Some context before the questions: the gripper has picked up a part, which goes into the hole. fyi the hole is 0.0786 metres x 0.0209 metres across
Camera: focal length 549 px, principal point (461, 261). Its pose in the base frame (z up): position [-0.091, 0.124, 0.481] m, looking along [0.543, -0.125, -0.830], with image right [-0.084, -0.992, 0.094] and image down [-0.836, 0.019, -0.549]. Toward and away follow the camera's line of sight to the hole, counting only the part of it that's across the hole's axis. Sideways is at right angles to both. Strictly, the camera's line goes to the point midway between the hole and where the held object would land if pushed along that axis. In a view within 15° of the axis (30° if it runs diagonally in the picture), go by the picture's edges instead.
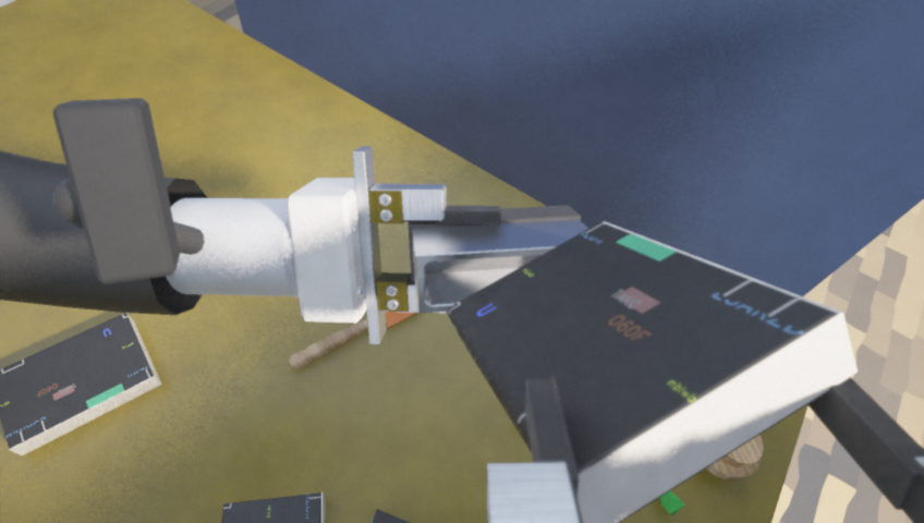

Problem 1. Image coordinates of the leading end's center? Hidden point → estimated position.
(534, 283)
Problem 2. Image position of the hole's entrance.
(512, 278)
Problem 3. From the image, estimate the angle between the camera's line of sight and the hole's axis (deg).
25.9 degrees
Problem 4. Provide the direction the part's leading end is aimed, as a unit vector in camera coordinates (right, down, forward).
[-0.24, -0.25, 0.94]
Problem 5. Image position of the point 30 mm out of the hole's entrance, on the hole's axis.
(527, 307)
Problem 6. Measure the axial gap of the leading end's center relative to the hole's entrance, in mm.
14.8 mm
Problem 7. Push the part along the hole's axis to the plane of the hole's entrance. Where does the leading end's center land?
(526, 270)
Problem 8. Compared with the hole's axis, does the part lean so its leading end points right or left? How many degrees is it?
Left, 8.8 degrees
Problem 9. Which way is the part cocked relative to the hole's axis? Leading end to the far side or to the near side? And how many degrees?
Far side, 1.5 degrees
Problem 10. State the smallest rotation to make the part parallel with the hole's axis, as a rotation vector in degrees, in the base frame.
[-4, -6, -5]
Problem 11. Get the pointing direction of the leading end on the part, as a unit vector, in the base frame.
[0.74, 0.12, -0.66]
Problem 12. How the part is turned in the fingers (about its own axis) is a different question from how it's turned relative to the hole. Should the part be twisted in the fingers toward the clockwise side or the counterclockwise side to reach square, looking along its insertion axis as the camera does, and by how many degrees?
the clockwise side, 25.4 degrees
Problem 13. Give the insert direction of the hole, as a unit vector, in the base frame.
[0.81, 0.00, -0.59]
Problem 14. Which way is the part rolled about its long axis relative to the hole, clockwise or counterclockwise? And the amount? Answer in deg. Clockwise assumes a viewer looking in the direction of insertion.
Counterclockwise, 24.1 degrees
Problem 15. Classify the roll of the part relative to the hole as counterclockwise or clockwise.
Counterclockwise
